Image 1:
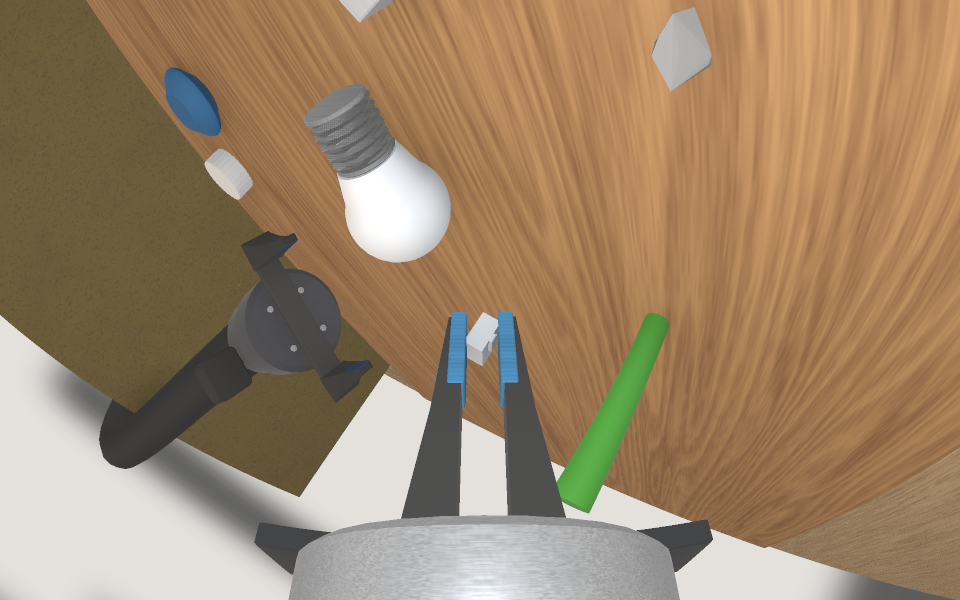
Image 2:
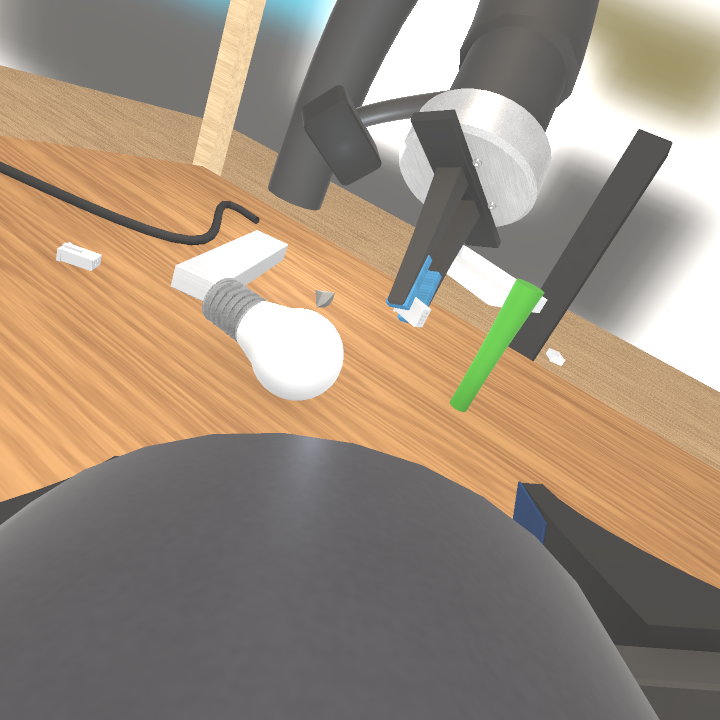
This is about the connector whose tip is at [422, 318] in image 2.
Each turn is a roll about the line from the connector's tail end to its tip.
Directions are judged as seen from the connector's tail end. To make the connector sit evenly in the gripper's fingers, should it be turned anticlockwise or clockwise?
anticlockwise

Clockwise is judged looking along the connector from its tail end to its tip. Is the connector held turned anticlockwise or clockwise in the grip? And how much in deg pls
clockwise, 31 deg

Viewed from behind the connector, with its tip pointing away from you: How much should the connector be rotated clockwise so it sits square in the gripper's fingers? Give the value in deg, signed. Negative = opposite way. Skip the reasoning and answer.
-31
